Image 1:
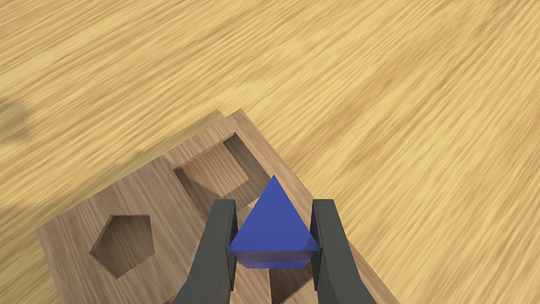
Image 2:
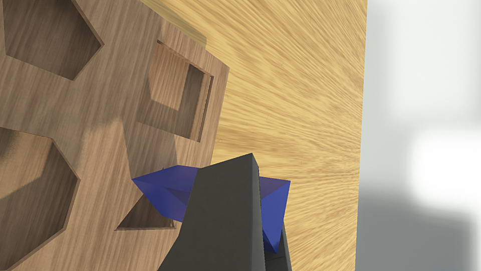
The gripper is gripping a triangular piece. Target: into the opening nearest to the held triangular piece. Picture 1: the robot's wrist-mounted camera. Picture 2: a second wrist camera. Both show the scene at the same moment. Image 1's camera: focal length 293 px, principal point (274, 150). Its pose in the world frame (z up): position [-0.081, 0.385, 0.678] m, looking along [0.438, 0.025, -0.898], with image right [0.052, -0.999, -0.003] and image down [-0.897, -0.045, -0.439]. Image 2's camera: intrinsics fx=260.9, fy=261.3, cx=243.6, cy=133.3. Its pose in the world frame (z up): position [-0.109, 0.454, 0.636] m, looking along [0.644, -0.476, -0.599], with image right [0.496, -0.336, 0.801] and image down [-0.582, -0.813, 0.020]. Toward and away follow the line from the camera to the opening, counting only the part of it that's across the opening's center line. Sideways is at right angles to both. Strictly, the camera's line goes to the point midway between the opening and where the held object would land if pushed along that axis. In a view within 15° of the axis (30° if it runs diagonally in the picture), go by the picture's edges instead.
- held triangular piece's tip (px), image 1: (274, 251)
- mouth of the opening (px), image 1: (288, 269)
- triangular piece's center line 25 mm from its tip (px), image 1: (274, 244)
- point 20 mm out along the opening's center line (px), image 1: (290, 266)
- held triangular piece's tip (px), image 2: (158, 186)
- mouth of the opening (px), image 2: (153, 208)
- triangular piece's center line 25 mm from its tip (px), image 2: (192, 194)
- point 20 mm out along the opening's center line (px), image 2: (180, 216)
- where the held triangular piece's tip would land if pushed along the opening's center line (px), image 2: (158, 186)
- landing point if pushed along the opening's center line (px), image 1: (274, 251)
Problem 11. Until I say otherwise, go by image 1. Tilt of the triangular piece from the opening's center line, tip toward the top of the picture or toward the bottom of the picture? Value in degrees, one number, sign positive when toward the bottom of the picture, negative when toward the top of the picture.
0.0
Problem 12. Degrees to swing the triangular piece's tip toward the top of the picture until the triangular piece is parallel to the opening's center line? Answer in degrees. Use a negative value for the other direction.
0.0
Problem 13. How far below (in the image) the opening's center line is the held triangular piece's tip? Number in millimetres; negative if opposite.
-8.1
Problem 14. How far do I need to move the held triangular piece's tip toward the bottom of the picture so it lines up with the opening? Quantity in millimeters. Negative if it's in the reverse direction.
8.1
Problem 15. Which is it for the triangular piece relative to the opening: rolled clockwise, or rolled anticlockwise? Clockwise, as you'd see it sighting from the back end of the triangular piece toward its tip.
clockwise
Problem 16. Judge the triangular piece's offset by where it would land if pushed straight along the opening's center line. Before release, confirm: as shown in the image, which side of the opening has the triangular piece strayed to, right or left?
Left
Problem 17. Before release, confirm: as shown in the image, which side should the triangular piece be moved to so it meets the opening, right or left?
Right
